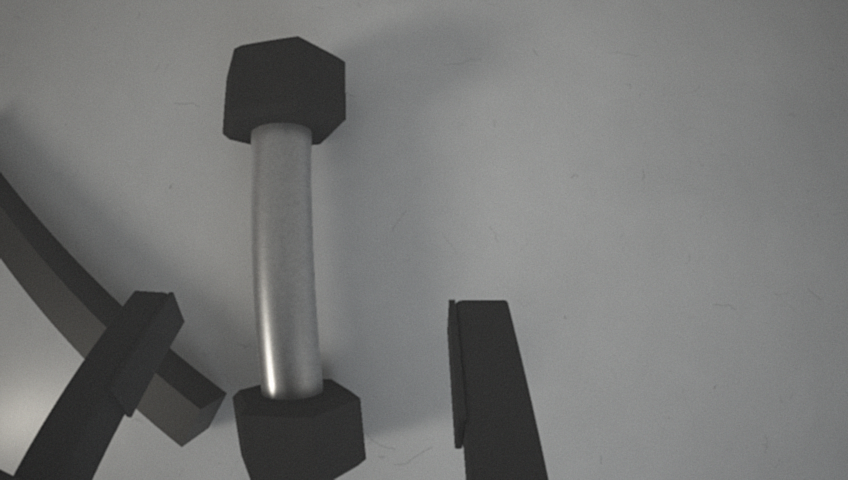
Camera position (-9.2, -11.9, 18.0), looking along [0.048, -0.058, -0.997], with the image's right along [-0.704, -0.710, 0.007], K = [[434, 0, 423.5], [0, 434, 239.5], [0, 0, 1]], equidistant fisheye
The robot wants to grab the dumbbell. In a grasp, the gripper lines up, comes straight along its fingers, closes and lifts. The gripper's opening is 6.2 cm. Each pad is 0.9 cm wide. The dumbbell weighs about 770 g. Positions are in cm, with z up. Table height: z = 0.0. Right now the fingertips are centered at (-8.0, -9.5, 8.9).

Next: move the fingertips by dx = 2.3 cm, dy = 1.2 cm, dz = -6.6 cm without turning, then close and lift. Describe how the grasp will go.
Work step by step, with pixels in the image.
Open fingertips: (214, 272) and (369, 276)
Their height above the table: 2.3 cm
Way in: clear.
The fingers overlap it by 1.7 cm from their tips.
Width at the pads: 2.4 cm
Once gripped, the pads press on it about 5° from head-on.
Weight: about 770 g
Center of mass: (282, 260)
The pads can hold that.
Answer: It's held firmly, and lifts cleanly.
